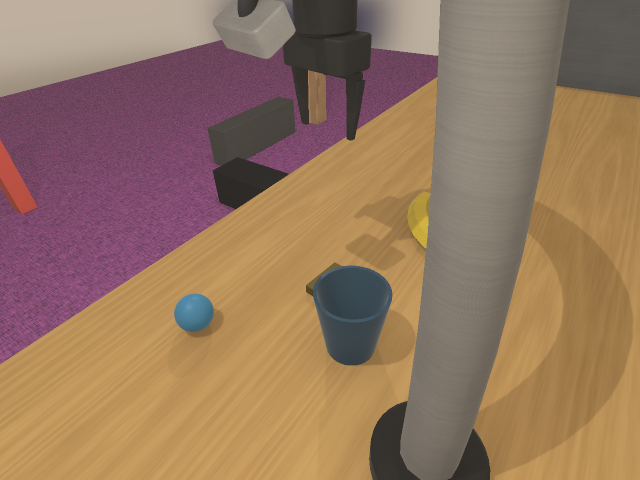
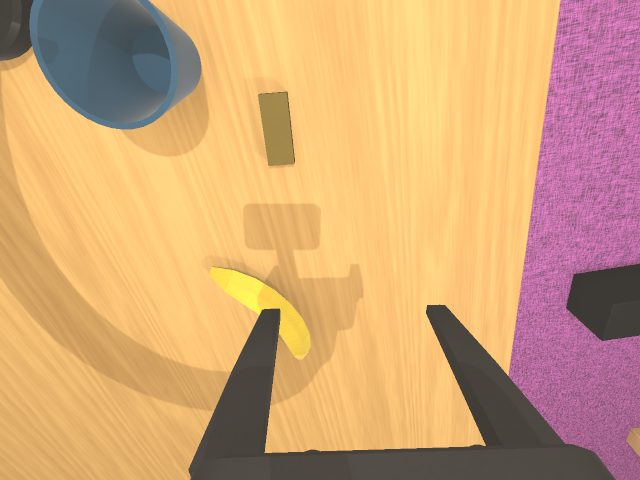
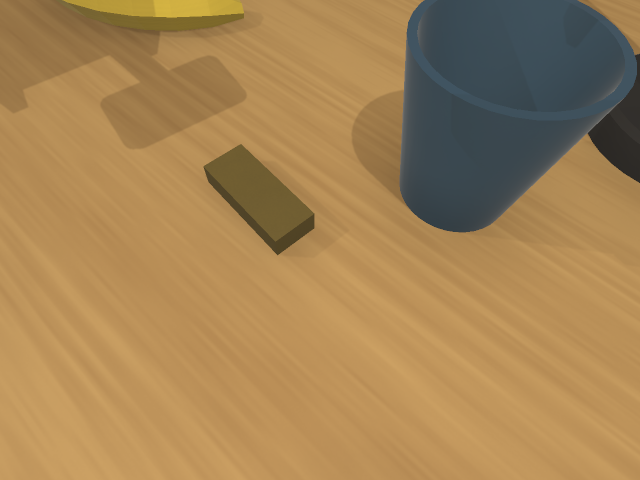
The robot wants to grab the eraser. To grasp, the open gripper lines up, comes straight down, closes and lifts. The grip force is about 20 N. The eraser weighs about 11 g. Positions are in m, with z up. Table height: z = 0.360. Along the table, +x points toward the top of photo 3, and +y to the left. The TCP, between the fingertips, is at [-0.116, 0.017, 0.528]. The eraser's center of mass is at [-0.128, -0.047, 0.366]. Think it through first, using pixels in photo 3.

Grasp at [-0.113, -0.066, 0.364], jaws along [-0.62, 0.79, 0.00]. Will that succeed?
Open fingertips: [246, 206] and [348, 146]
Their height above the table: 0.004 m
Way in: a finger hits the eraser at [238, 203].
Answer: No
